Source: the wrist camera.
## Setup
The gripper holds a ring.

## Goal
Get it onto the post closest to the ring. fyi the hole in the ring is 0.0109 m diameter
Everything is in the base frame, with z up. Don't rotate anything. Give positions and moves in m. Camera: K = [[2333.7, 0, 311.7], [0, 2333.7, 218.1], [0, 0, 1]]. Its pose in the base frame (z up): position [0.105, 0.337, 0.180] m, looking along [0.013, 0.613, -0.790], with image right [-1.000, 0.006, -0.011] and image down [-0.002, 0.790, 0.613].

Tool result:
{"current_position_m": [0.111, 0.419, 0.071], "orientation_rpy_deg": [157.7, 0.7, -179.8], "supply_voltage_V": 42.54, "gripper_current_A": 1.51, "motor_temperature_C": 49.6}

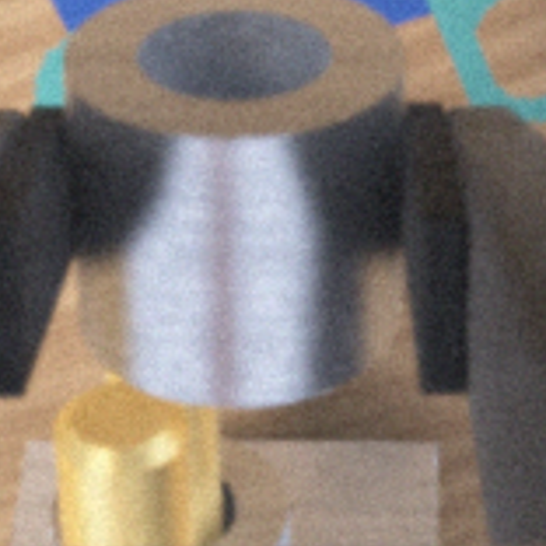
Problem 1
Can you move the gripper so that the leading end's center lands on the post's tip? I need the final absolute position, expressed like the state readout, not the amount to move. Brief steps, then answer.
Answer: Now at [0.111, 0.419, 0.071]
Move by [0.008, 0.009, -0.001]
x: 0.111 + 0.008 = 0.119
y: 0.419 + 0.009 = 0.428
z: 0.071 - 0.001 = 0.070
Answer: [0.119, 0.428, 0.070]
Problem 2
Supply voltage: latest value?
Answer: 42.54 V
